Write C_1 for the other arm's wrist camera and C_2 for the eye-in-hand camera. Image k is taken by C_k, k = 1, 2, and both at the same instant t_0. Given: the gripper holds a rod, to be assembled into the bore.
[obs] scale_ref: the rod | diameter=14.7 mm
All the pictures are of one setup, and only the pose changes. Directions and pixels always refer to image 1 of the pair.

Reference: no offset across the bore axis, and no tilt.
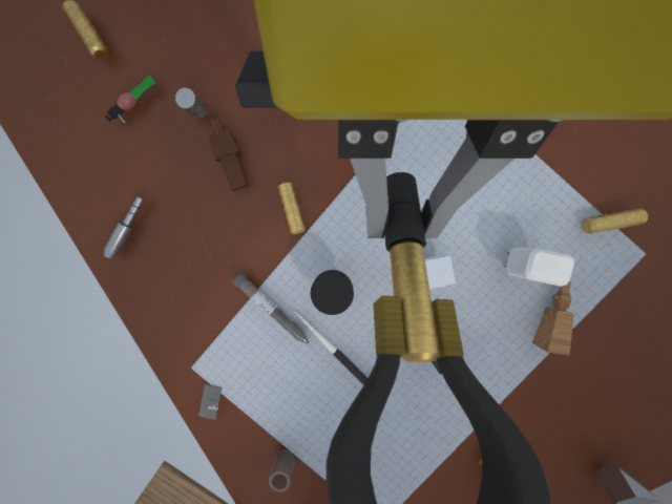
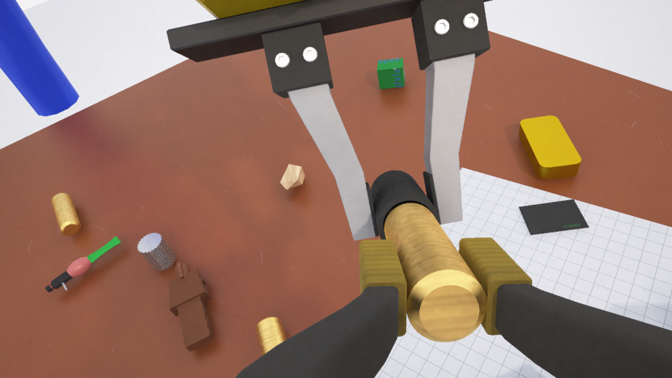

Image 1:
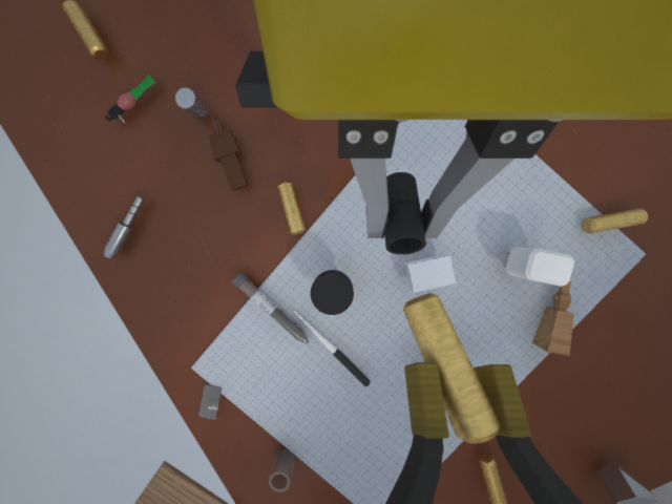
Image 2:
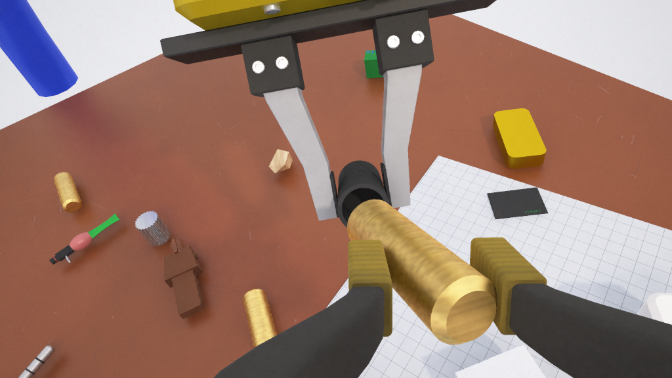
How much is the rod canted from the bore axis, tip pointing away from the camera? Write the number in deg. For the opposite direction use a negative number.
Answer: -11
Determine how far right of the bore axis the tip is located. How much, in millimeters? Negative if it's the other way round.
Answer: 2.4
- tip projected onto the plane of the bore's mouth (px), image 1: [410, 240]
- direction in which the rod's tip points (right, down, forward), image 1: [-0.32, -0.88, 0.35]
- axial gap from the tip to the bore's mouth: 25.8 mm

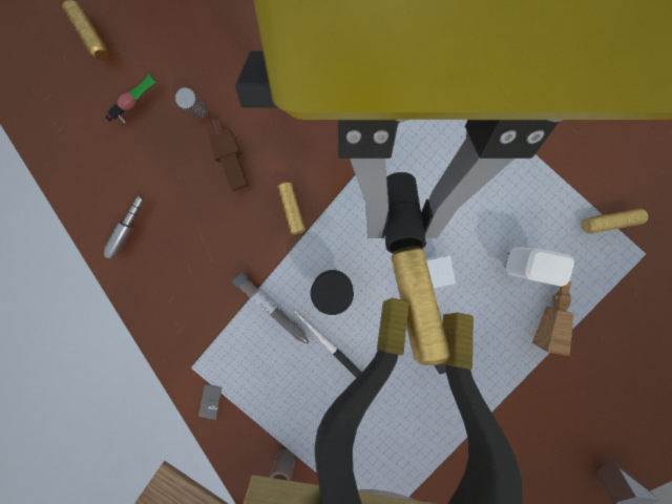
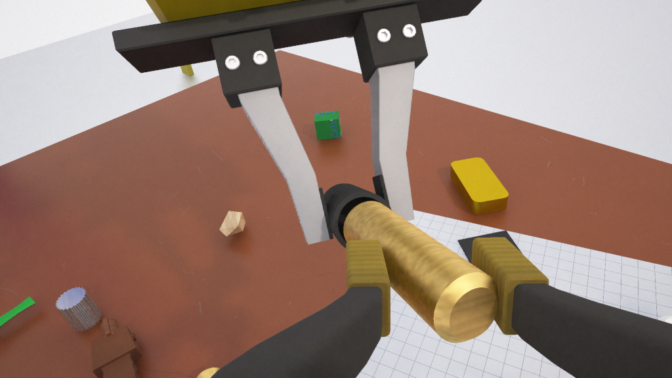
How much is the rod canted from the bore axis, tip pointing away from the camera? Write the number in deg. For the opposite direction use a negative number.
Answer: -16
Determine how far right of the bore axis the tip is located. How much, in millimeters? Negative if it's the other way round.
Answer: 0.0
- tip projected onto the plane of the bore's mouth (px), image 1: [405, 246]
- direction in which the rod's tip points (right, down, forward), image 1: [-0.17, -0.96, 0.22]
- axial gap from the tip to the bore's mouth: 1.8 mm

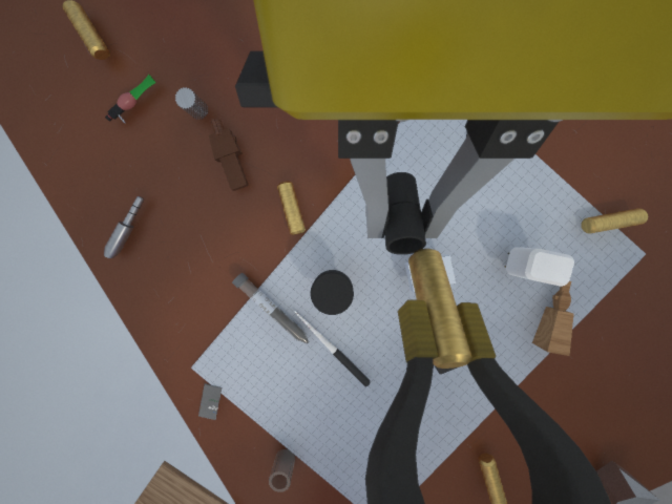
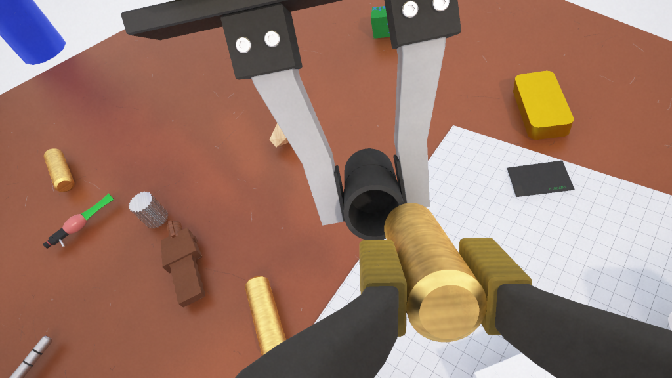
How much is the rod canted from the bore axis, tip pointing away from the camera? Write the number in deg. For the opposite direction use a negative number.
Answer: 7
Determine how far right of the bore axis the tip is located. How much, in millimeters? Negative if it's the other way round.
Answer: 7.3
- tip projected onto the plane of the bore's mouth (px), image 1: [422, 250]
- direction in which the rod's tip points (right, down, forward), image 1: [-0.03, -0.82, 0.57]
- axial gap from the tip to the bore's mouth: 2.2 mm

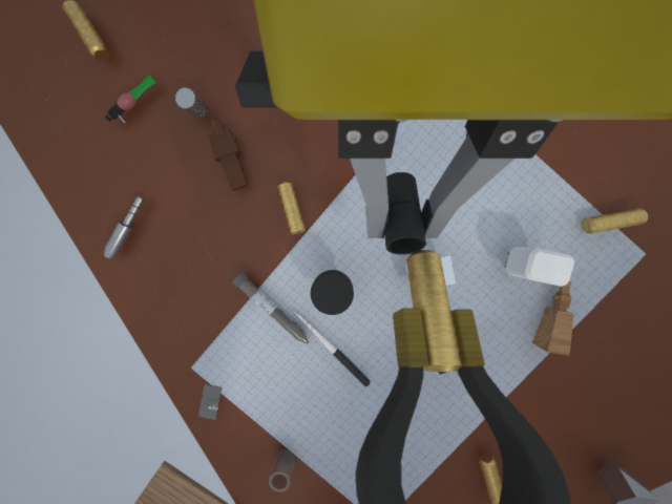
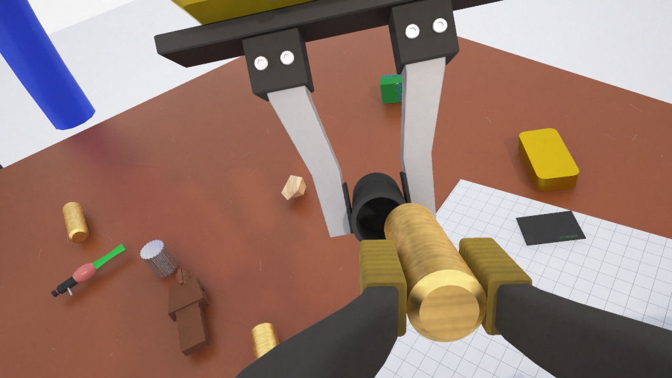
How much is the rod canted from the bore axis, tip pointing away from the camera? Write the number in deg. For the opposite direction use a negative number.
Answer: -3
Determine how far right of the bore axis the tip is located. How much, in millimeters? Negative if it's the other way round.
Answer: 6.7
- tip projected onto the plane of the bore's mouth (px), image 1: [421, 247]
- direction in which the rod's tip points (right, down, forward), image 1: [-0.02, -0.91, 0.41]
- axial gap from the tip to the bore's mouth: 3.5 mm

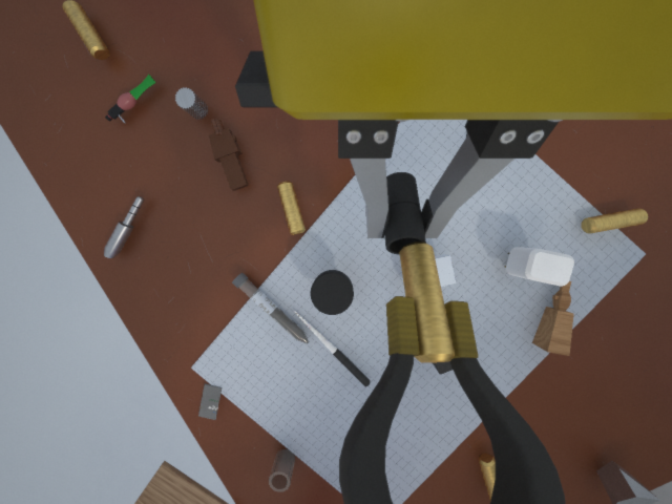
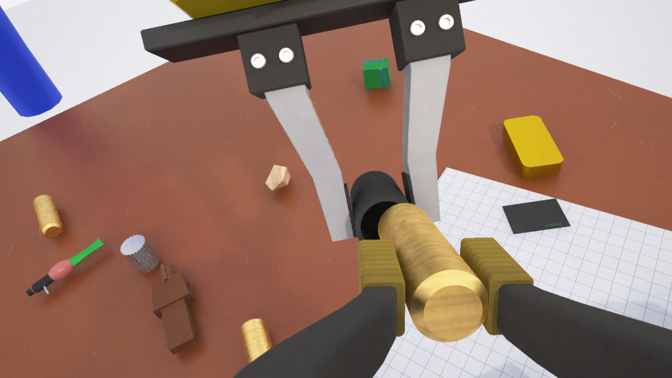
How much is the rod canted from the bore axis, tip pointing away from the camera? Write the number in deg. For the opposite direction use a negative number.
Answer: -1
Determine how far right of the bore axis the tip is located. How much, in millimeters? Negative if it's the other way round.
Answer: 4.1
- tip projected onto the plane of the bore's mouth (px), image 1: [415, 246]
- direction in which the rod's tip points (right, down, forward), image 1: [-0.02, -0.90, 0.45]
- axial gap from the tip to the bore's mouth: 0.3 mm
